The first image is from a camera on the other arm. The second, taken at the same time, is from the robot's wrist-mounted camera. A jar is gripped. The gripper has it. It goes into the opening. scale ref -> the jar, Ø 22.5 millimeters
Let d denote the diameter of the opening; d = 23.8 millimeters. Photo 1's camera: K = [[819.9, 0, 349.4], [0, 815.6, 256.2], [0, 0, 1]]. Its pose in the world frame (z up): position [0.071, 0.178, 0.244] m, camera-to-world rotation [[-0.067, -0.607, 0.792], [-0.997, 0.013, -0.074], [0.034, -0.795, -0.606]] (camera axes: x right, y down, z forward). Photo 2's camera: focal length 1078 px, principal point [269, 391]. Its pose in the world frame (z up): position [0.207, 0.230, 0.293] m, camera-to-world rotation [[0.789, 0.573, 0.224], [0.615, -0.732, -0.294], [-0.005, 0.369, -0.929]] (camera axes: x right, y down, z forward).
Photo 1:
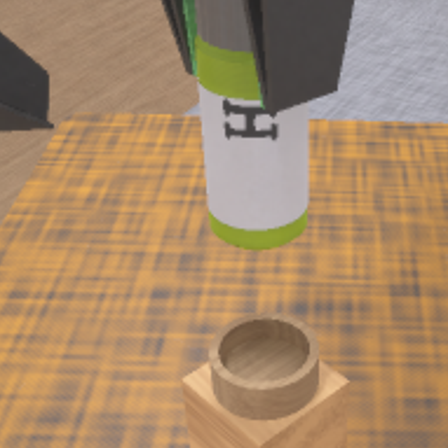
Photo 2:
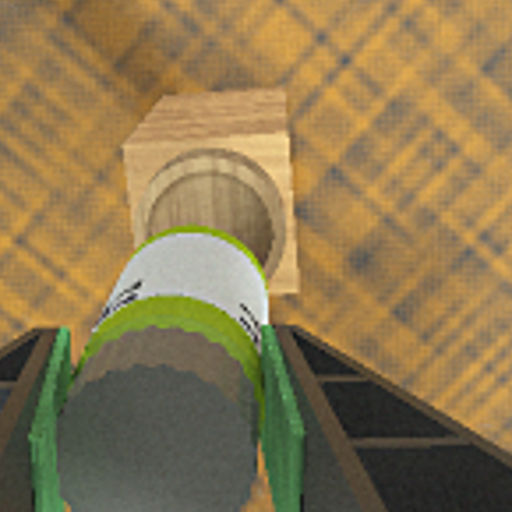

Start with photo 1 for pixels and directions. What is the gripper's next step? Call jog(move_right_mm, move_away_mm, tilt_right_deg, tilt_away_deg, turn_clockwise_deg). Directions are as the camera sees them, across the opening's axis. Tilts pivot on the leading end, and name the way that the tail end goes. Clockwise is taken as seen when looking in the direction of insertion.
jog(0.1, 0.1, 0, 0, 0)
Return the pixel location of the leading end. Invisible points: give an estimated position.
[259, 226]
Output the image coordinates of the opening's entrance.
[264, 349]
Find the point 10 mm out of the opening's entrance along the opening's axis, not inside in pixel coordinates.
[263, 320]
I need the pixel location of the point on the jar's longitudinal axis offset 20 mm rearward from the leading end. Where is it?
[256, 151]
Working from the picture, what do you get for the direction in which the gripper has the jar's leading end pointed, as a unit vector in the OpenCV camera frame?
[-0.04, 0.79, 0.61]
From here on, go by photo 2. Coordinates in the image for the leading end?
[195, 294]
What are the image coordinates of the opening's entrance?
[209, 234]
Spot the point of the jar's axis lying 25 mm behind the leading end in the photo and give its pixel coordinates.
[181, 348]
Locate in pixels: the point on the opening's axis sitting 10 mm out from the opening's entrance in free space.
[206, 247]
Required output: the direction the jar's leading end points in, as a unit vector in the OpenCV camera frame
[0.01, -0.37, 0.93]
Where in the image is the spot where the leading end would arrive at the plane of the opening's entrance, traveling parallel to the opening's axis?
[209, 234]
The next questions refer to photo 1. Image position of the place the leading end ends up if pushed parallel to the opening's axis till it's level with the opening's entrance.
[264, 349]
